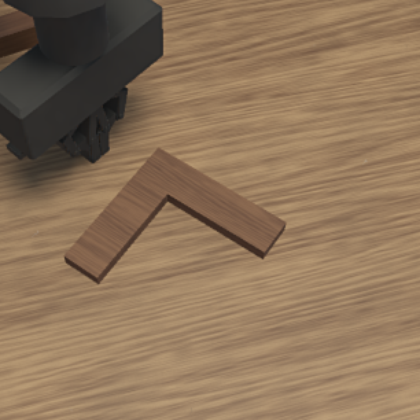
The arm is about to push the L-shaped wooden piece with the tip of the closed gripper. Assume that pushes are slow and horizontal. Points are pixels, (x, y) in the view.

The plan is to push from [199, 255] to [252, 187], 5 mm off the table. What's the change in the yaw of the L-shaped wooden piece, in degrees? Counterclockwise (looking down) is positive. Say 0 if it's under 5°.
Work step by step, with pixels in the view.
In the view, it goes mostly up.
The center of mass is at [170, 212].
The push's line passes right of the center of mass.
Pushing up, right of the center of mass, turns it counterclockwise.
Answer: 40
